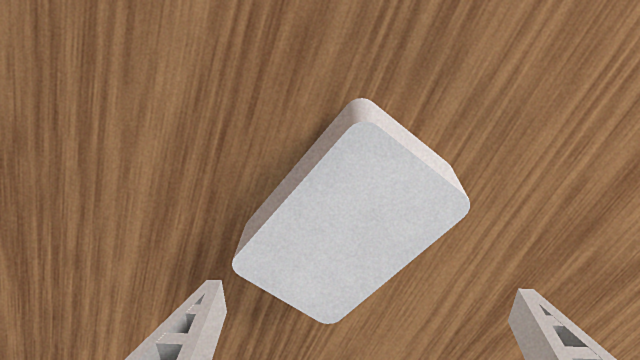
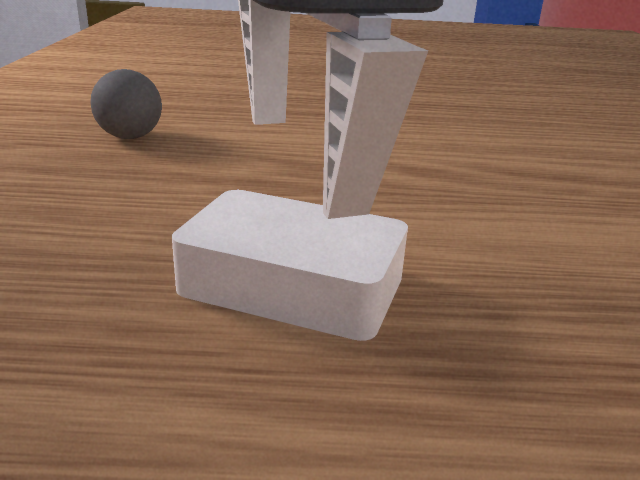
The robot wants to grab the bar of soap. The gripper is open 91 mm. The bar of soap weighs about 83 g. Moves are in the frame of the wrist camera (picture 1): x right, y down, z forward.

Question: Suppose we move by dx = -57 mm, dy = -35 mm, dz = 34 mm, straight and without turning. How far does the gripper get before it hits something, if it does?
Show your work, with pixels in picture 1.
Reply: Path of the gripper's tip: (366, 300) to (215, 187)
Height above the table: 50 mm to 6 mm
After 44 mm, a finger hits the bar of soap at (394, 214).
Answer: About 44 mm
